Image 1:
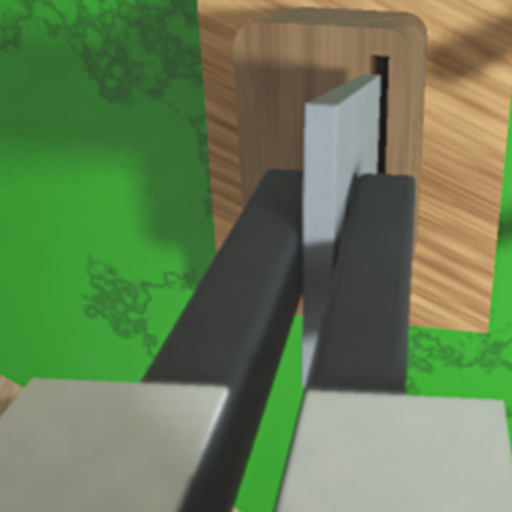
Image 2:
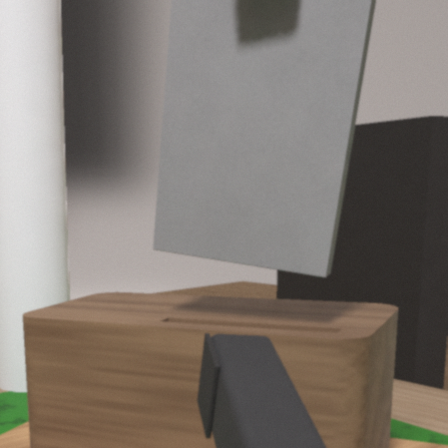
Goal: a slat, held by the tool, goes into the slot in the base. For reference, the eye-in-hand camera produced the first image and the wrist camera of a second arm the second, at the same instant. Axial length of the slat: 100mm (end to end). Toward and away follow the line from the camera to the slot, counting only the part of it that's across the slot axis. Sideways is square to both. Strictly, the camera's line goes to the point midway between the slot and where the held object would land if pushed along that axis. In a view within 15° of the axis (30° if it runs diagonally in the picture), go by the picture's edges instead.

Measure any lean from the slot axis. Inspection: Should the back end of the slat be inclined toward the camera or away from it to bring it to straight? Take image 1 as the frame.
The back end should be inclined 9° away from the camera.

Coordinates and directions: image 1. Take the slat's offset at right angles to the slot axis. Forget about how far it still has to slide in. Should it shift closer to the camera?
Yes

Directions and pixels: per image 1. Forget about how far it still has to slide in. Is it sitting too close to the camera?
No
